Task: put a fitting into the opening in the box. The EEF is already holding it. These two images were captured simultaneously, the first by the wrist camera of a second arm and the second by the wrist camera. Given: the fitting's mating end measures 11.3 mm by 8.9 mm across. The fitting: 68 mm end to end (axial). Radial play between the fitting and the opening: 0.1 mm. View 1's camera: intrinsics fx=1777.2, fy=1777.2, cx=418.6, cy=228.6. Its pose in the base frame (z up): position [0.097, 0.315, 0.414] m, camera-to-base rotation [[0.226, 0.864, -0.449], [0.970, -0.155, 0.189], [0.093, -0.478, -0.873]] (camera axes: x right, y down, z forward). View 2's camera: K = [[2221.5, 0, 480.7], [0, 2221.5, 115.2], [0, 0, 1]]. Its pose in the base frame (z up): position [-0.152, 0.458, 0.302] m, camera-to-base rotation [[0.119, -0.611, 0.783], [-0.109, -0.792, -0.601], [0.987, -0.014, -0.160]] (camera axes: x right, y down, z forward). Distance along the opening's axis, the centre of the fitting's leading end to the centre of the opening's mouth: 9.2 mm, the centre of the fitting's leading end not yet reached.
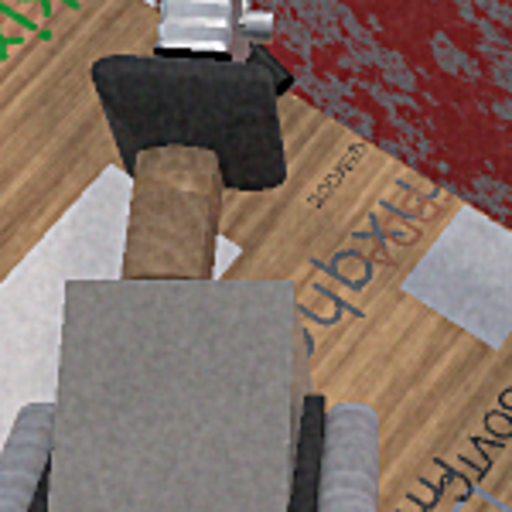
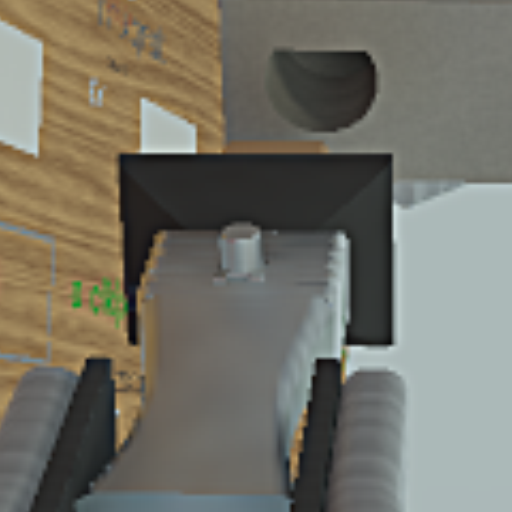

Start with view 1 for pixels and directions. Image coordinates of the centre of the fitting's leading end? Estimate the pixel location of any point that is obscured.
(173, 291)
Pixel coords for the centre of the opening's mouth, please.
(220, 365)
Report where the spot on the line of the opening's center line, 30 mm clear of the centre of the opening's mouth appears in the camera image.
(232, 97)
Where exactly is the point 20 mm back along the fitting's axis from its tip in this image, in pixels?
(195, 117)
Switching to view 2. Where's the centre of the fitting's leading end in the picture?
(277, 170)
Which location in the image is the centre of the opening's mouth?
(321, 81)
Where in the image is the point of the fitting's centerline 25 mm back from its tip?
(251, 278)
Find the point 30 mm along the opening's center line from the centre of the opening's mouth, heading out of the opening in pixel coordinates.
(289, 218)
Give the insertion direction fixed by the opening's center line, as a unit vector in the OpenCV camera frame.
[0.03, -0.42, 0.91]
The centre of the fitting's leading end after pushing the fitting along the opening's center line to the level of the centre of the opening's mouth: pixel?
(287, 130)
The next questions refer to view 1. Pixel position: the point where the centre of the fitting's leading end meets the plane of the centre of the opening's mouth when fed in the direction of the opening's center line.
(169, 375)
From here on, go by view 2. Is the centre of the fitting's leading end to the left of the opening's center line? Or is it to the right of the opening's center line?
Left
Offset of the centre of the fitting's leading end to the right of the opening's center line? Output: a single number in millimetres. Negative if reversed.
-2.1
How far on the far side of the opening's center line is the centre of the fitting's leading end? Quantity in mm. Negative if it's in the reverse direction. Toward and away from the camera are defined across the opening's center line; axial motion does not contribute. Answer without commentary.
6.3
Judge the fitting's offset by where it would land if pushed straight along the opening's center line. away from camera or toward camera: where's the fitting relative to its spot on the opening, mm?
away from camera, 6.3 mm
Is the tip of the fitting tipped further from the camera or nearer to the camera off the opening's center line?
Further
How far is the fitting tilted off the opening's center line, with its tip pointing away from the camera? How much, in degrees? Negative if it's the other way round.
4
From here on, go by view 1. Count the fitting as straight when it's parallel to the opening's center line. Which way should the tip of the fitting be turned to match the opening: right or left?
Right
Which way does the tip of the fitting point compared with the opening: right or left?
Left
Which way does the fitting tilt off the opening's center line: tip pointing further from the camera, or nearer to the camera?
Further
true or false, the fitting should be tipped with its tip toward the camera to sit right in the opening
true
